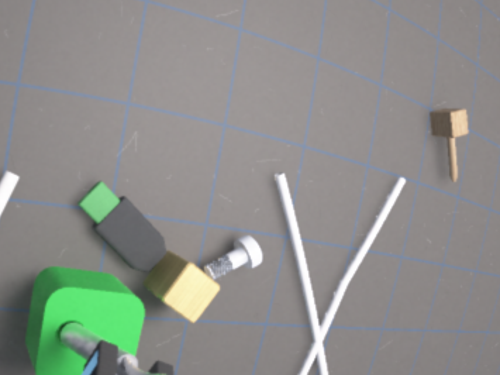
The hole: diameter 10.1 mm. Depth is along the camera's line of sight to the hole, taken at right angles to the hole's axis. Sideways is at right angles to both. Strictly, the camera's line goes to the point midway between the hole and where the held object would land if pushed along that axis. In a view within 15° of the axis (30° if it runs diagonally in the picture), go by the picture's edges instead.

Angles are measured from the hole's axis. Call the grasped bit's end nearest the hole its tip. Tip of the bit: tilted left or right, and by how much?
Left by 15°
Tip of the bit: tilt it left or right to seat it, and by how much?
Right by 15°
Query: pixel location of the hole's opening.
(70, 334)
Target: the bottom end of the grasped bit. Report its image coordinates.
(70, 334)
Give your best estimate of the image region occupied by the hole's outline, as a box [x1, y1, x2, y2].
[57, 322, 83, 347]
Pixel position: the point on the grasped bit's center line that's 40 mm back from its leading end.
(128, 370)
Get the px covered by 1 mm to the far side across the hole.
2.4
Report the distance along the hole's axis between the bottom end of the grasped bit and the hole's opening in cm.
0.24 cm
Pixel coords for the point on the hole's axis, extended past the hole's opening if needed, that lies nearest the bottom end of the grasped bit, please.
(72, 337)
